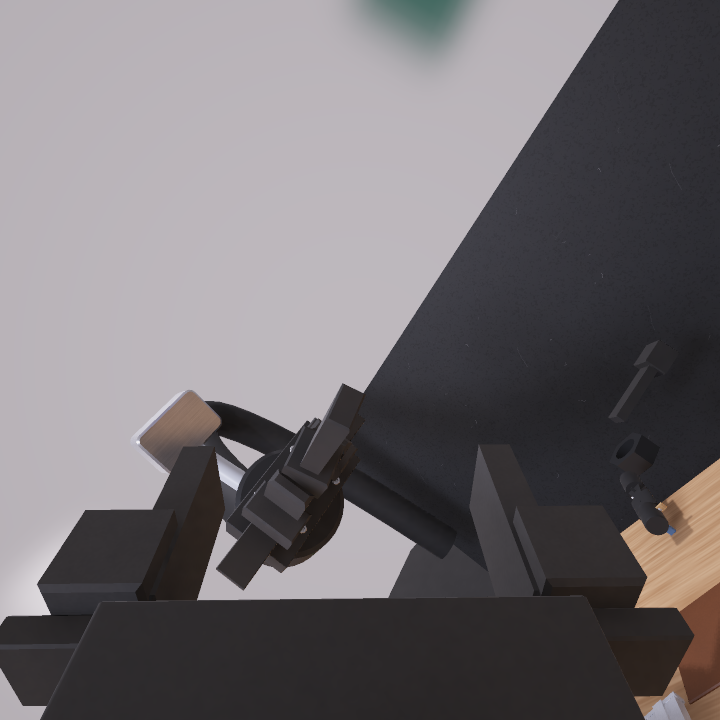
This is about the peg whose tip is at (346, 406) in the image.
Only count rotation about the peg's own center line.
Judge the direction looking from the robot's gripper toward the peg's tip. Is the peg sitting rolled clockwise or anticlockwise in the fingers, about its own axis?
Clockwise
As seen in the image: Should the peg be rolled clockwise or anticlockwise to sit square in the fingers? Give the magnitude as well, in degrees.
Clockwise, 12°
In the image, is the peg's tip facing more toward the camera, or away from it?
Toward
